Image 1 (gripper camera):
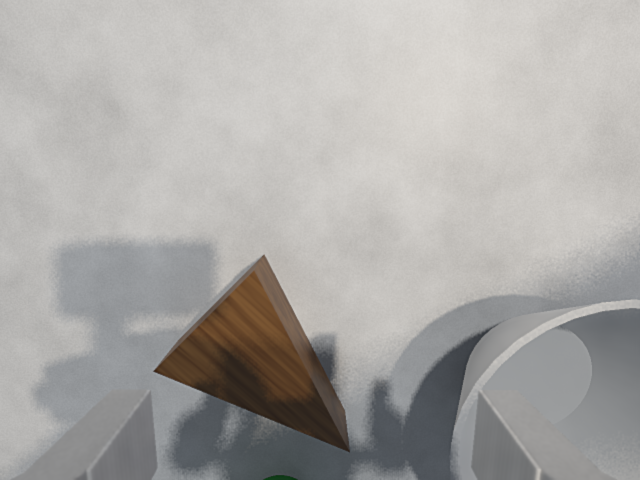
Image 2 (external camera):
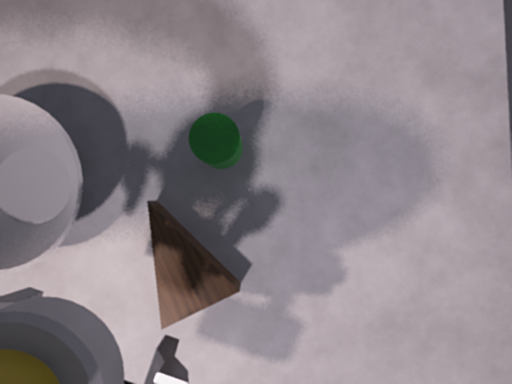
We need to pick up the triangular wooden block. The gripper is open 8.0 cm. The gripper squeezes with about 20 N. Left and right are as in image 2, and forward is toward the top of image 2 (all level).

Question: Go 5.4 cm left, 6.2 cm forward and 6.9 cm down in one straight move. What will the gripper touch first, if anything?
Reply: Nothing
